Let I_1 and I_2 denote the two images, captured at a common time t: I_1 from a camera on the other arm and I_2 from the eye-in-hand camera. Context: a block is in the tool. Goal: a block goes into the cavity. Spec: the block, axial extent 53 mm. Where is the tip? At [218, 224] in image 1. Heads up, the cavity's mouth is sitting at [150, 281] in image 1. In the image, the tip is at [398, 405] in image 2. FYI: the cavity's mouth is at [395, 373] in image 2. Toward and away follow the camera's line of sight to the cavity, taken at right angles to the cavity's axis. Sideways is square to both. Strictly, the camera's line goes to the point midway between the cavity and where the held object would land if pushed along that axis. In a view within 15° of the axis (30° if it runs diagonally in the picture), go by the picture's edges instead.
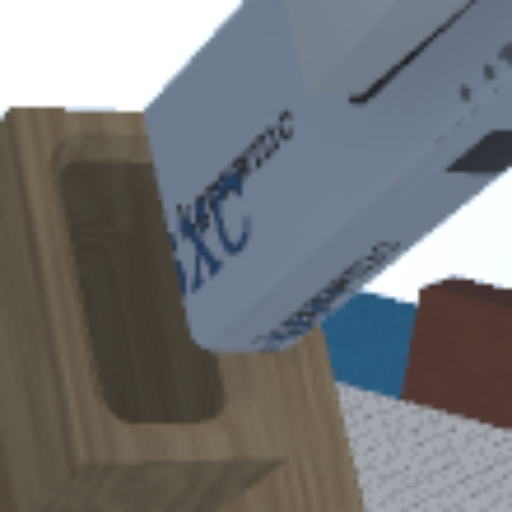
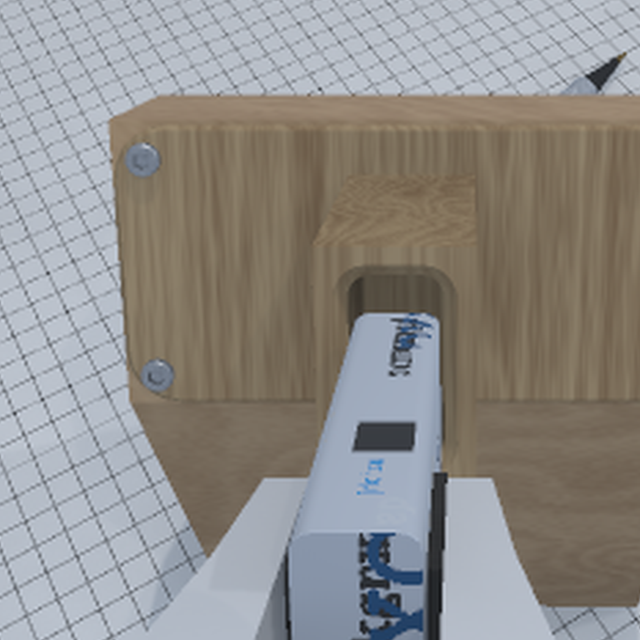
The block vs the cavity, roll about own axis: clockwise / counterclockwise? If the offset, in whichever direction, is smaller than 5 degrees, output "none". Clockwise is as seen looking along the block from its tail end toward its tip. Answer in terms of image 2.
none
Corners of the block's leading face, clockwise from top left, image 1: [139, 100], [241, 105], [297, 350], [194, 351]
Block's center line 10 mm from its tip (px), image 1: [275, 170]
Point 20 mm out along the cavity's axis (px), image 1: [259, 177]
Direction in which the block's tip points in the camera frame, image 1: [-0.42, 0.36, 0.83]
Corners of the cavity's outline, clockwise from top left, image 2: [345, 278], [443, 278], [444, 465], [350, 465]
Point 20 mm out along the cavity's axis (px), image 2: [384, 436]
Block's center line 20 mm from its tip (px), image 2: [387, 479]
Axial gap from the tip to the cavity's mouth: 11.1 mm
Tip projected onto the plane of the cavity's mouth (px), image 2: [403, 372]
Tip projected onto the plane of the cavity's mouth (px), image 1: [160, 279]
